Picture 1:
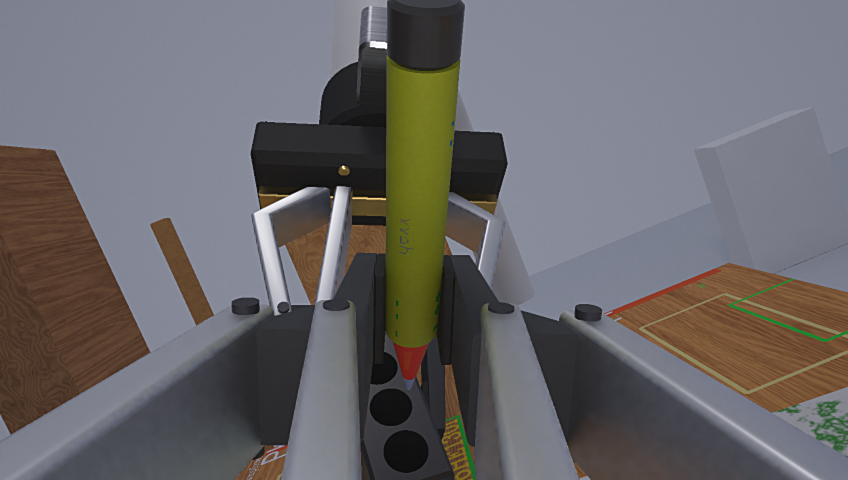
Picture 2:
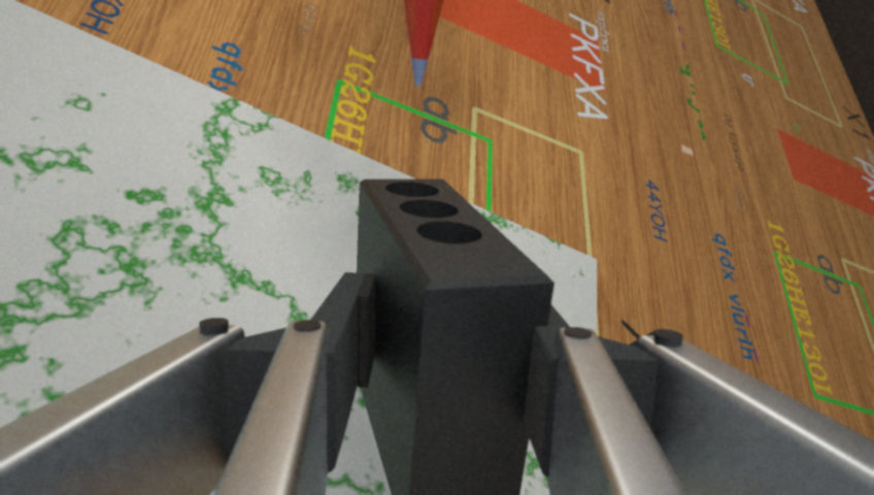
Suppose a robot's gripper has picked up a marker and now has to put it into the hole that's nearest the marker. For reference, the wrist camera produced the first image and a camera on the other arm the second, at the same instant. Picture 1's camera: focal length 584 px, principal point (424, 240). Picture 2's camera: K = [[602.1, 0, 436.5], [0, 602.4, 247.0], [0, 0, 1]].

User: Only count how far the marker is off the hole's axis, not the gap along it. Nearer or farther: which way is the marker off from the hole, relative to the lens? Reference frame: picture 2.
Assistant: Nearer
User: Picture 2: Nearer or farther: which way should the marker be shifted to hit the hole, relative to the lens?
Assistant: Farther
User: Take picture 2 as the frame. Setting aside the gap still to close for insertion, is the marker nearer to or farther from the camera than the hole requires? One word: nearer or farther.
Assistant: nearer
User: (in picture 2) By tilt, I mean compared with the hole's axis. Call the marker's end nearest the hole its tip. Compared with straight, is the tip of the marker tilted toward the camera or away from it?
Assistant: The tip is tilted 4° away from the camera.
